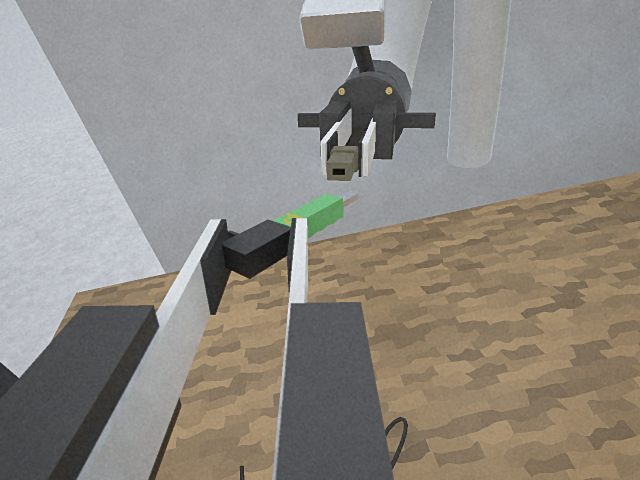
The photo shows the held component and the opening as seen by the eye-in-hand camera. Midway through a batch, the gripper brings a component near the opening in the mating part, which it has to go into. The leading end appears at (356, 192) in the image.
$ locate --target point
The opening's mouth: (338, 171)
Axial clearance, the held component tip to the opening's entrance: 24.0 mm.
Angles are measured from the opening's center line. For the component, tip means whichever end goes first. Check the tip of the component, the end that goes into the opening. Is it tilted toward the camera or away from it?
Toward the camera
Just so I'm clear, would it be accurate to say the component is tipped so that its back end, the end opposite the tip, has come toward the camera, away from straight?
No
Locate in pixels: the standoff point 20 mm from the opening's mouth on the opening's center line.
(331, 186)
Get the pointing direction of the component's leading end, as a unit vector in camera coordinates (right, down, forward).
[0.63, -0.40, 0.67]
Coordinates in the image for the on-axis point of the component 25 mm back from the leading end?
(318, 213)
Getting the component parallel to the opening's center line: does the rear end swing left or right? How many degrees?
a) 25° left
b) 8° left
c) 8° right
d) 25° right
d
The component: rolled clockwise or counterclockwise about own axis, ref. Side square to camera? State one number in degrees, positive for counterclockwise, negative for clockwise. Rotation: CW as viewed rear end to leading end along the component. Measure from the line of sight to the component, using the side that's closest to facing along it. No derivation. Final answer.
-34
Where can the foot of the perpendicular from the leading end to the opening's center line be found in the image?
(329, 190)
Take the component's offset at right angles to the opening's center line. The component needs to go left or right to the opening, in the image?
Left
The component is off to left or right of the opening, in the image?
Right
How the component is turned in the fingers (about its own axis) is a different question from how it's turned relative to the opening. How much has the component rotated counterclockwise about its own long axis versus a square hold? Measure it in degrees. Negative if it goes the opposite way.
+4
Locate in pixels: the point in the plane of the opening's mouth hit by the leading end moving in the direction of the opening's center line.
(363, 173)
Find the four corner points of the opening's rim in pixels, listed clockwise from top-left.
(332, 168), (345, 168), (345, 175), (332, 174)
